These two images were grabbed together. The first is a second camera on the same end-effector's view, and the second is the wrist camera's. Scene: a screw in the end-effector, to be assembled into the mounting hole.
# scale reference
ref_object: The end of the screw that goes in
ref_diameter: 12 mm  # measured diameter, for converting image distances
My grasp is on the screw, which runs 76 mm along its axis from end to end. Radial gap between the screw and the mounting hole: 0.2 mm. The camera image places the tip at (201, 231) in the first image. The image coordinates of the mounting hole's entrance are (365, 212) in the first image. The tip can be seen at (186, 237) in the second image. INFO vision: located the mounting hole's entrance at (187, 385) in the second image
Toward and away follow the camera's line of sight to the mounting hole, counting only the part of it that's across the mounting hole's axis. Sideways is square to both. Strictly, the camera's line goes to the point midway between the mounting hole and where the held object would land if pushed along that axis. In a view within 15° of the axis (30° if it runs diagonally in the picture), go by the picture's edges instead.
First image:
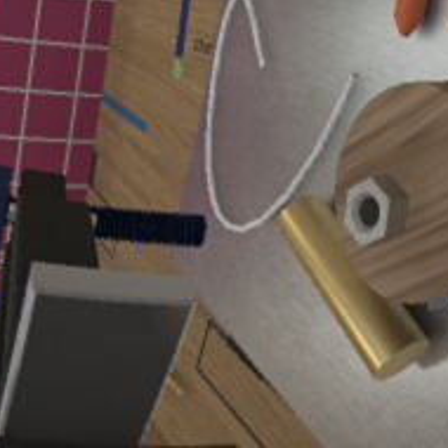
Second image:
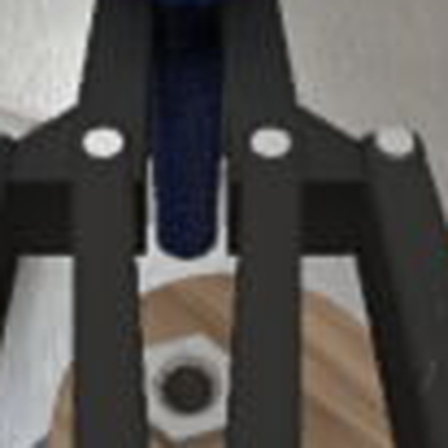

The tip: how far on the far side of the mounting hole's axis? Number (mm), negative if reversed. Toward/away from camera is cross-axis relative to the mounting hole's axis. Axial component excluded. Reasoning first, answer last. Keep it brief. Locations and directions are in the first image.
The first image: tip at (201, 231), mounting hole at (365, 212)
The second image: tip at (186, 237), mounting hole at (187, 385)
Let g be the gap along the axis, d the offset away from the first image's camera, and s the offset downward in the first image
s ≈ 0.0 mm
In the first image it looks 53.6 mm out along the axis: 0.74 g + 0.67 d = 53.6
In the second image it looks 0.1 mm across the axis (right is positive): -0.55 d - 0.83 s = 0.1
Solving: g = 72.6 mm, d = -0.2 mm
=> -0.2

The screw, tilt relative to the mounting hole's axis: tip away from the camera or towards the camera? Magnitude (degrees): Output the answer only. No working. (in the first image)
towards, 10 degrees

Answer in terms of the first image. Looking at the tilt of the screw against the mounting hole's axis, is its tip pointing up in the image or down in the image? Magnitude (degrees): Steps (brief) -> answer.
Tip at (201, 231)
50 mm back along its center line: (50, 216)
If it were straight, that would be at (54, 235)
The difference has a component of 18.7 px up in the image
At about 3.09 px/mm, that's 18.7 / 3.09 = 6.1 mm
Its rear end leans asin(6.1 / 50) = 7° that way, so its tip points down in the image
=> down, 7 degrees
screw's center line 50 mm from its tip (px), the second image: (186, 21)
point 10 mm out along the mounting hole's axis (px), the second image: (187, 369)
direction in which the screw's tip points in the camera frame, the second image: [0.00, 0.81, 0.59]
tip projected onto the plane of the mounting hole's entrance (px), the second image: (188, 386)
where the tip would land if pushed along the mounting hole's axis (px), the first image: (365, 212)
